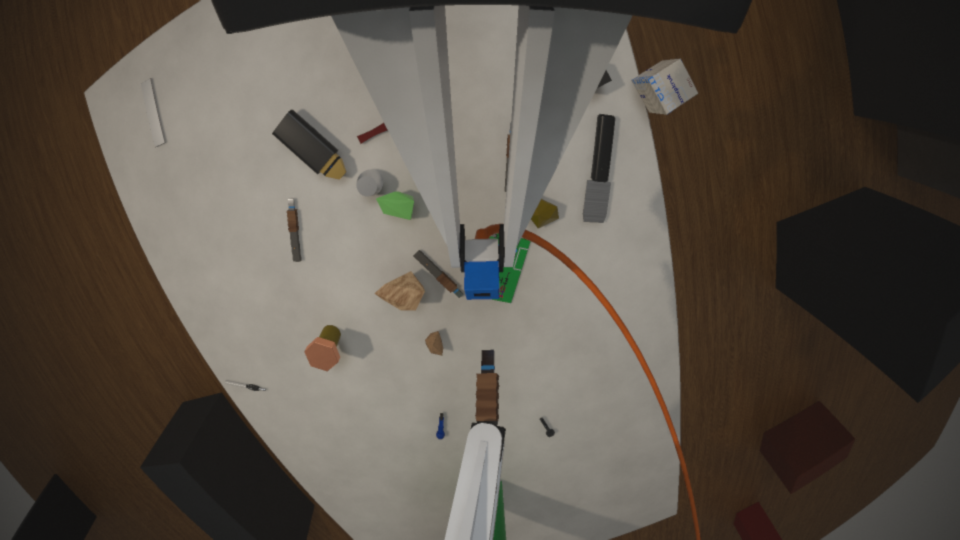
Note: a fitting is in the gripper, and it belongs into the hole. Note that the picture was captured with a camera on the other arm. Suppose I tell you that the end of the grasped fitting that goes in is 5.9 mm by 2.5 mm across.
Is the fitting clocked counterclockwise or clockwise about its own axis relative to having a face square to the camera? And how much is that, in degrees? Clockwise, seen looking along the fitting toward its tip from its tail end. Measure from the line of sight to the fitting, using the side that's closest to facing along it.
Can't tell exactly from this view: probably between 7° clockwise and 30° counterclockwise. A closer look or another angle would help.
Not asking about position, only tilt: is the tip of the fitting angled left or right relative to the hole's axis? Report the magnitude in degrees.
Right, 1°
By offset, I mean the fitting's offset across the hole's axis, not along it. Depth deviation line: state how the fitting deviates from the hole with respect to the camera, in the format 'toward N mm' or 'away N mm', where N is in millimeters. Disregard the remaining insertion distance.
away 33 mm
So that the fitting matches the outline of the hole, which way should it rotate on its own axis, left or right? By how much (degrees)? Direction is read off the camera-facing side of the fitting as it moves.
Hard to tell from this view: probably between 12° left and 25° right. A closer look or another angle would help.
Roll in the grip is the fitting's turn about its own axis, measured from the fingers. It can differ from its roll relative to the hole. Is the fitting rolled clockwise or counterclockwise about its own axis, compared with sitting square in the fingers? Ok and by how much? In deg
Unclear from this view: somewhere between 20° clockwise and 17° counterclockwise. A closer look or another angle would help.
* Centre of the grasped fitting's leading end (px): [488, 350]
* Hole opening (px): [482, 294]
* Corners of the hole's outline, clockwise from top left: [473, 293], [490, 292], [490, 296], [474, 296]
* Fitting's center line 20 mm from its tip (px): [487, 392]
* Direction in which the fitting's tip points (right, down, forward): [0.02, -0.91, 0.43]
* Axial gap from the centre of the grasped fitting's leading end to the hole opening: 14 mm
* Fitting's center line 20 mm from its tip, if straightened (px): [488, 392]
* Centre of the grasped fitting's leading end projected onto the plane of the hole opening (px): [488, 322]
